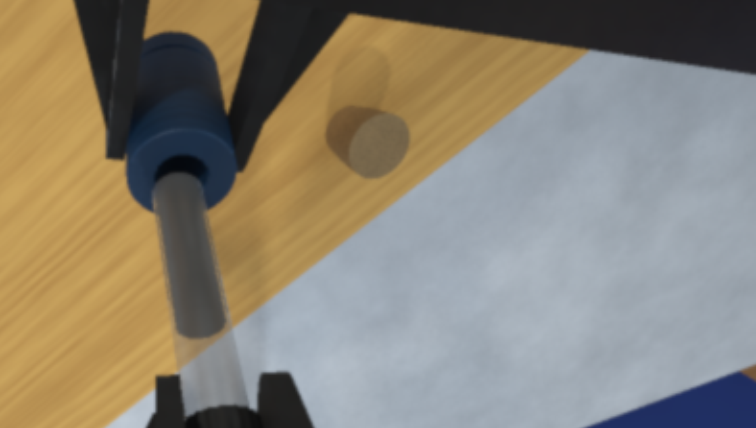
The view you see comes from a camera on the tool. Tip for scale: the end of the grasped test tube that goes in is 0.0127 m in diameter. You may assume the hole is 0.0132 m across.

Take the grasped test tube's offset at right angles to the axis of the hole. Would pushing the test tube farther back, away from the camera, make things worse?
Yes

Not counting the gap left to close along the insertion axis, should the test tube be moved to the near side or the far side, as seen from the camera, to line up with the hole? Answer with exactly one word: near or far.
near

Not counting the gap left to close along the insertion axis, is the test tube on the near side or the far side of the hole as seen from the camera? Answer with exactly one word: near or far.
far

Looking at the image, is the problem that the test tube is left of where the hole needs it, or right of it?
It's left of it.

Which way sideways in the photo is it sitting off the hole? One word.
left

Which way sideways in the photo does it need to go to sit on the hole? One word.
right

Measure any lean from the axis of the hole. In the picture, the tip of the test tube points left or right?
left

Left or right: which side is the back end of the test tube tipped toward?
Right

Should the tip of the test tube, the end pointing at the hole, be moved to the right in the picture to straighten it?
Yes
